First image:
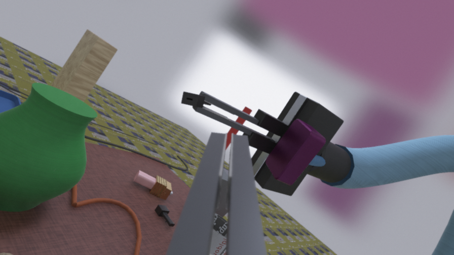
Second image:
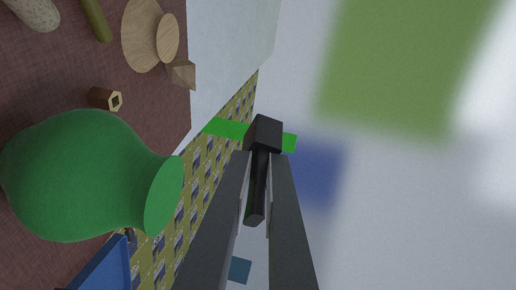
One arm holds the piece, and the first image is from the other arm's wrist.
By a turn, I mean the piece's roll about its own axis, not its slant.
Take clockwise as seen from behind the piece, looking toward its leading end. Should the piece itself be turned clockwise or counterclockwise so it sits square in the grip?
Counterclockwise
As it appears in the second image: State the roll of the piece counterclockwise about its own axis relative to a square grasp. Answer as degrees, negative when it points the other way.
-19.5
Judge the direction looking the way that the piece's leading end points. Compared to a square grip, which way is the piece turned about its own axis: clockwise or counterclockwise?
Clockwise
